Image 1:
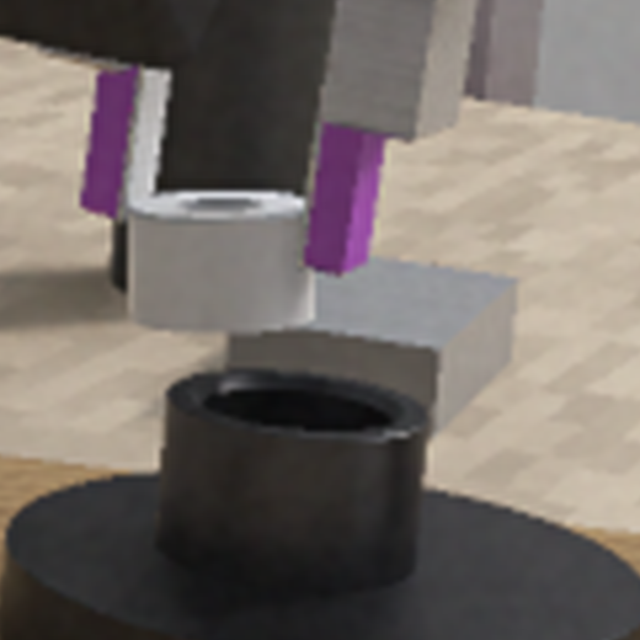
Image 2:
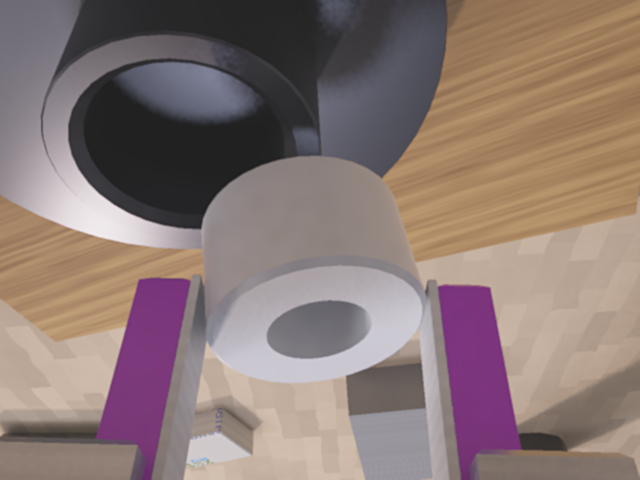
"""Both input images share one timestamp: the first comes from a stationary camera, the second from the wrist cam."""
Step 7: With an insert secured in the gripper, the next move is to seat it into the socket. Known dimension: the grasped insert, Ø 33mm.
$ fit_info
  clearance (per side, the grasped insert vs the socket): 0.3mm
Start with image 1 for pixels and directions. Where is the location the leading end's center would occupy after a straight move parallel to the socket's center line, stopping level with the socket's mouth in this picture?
(217, 373)
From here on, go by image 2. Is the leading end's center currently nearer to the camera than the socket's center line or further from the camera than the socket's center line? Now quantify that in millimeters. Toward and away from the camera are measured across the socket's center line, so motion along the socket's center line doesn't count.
Further, 5 mm
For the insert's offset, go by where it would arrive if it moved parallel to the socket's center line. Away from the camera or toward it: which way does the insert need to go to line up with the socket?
toward
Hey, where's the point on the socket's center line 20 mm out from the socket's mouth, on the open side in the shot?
(171, 246)
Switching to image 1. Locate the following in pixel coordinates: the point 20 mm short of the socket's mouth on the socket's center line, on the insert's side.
(307, 289)
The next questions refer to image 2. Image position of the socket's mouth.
(185, 155)
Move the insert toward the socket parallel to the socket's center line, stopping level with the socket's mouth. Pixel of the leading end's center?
(300, 186)
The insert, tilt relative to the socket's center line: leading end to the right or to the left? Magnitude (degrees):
Left, 6.6°
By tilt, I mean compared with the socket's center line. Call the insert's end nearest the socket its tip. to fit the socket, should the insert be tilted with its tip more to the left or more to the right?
right
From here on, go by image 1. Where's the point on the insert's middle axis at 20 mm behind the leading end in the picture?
(219, 204)
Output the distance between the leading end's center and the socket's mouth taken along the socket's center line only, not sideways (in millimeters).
10 mm
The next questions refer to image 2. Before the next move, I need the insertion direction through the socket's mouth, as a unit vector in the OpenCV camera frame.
[-0.04, -0.76, 0.65]
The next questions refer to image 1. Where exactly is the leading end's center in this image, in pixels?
(222, 316)
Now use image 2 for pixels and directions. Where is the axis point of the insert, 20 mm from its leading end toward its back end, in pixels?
(319, 330)
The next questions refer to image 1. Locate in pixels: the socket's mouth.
(298, 402)
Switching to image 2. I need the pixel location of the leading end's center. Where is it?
(301, 230)
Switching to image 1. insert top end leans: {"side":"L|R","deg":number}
{"side":"L","deg":6.1}
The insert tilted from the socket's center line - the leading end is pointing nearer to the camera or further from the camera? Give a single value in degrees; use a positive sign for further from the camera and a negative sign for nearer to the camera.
-2.7
